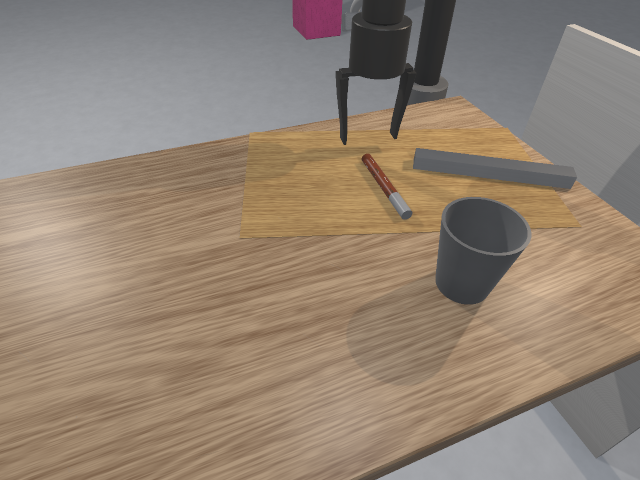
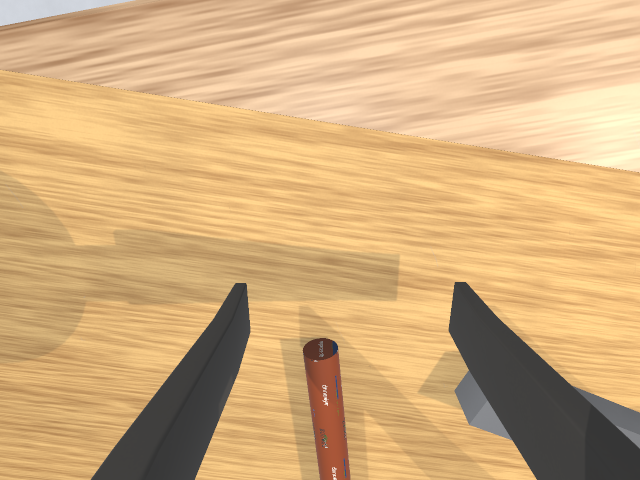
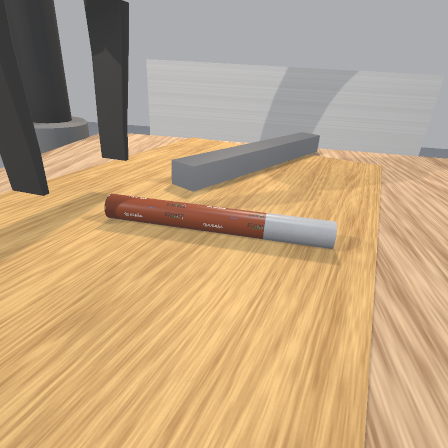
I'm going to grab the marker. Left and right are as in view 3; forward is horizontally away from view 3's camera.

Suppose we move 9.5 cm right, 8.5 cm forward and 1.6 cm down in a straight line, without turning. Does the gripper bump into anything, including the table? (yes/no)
yes
